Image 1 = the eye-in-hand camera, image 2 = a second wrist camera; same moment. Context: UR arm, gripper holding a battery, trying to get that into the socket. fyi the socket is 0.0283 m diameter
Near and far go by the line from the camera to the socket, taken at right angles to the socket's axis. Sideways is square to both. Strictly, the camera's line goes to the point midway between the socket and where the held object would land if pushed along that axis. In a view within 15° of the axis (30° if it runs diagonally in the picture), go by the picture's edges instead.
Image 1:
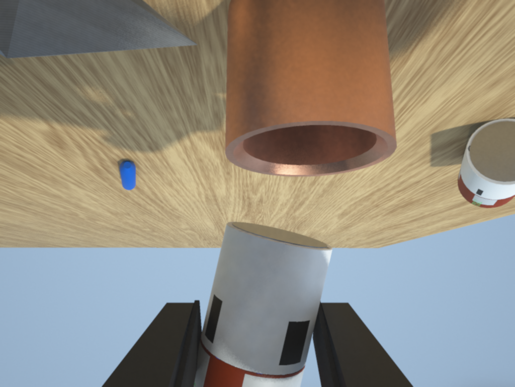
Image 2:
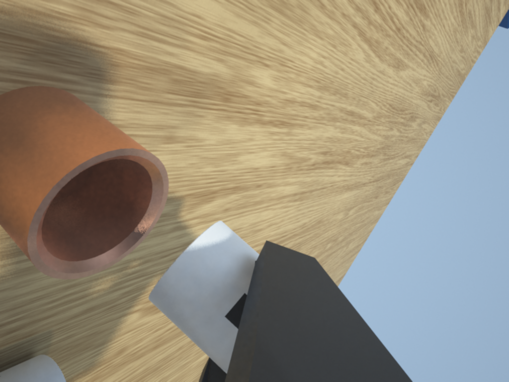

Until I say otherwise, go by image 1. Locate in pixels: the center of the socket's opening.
(308, 154)

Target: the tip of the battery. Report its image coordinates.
(279, 233)

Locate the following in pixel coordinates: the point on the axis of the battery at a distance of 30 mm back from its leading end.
(251, 353)

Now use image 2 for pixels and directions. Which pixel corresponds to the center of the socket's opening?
(108, 216)

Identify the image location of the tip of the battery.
(186, 258)

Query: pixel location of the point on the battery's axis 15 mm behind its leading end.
(230, 299)

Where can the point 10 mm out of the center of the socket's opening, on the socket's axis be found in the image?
(134, 240)

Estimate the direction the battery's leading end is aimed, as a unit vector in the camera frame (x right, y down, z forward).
[-0.75, -0.65, 0.12]

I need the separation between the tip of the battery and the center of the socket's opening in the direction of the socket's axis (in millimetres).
15.3 mm

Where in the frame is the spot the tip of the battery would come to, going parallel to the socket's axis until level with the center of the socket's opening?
(147, 225)

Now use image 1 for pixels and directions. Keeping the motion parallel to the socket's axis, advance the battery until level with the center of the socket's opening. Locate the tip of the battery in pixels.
(278, 172)

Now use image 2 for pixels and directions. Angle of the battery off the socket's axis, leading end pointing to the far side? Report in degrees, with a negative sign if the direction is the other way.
-19.1

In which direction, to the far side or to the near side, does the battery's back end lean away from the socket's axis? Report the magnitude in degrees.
far side, 19.1°

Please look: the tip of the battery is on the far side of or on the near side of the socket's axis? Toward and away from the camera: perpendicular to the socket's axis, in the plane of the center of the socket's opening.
far side

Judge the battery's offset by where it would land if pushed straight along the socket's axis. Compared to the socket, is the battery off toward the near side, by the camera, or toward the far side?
Toward the far side, 14.2 mm.

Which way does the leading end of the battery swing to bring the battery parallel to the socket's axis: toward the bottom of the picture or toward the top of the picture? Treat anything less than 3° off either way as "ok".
ok

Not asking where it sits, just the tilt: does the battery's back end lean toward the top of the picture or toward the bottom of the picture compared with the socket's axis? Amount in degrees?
down, 0.6°

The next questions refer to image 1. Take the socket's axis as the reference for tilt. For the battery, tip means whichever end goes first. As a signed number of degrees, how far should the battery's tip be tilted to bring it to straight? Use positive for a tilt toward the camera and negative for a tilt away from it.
-12.9°

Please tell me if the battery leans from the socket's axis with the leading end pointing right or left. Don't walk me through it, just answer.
right

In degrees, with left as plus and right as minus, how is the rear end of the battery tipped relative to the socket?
+14.2°
